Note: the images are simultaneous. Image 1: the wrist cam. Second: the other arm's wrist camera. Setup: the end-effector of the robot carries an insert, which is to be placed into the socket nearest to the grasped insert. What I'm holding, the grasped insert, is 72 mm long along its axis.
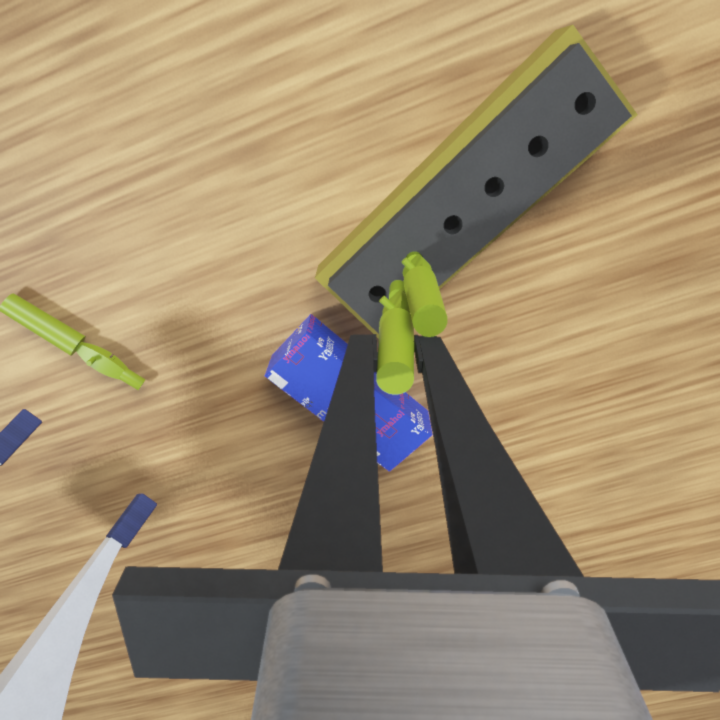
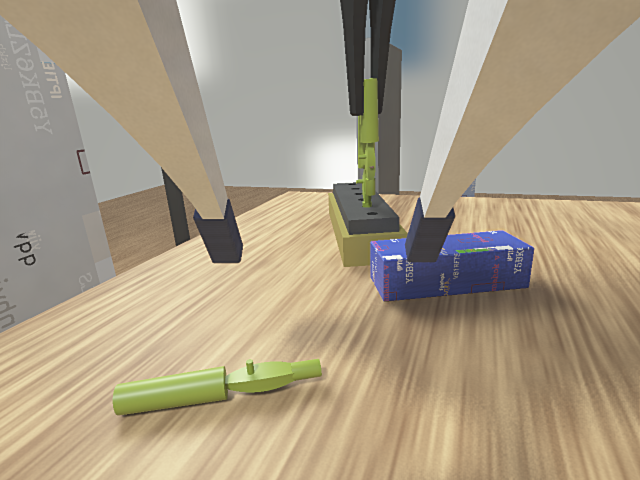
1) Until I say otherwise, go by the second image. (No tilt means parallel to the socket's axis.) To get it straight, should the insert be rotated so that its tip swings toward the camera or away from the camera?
Toward the camera

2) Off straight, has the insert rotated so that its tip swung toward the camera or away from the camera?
Away from the camera

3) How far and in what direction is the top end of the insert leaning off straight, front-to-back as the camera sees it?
4° toward the camera

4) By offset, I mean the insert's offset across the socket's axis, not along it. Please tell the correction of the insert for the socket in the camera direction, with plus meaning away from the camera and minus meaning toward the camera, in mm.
-10.1 mm

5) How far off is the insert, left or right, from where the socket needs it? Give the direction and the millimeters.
0.9 mm left

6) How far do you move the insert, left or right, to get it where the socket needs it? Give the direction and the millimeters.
0.9 mm right
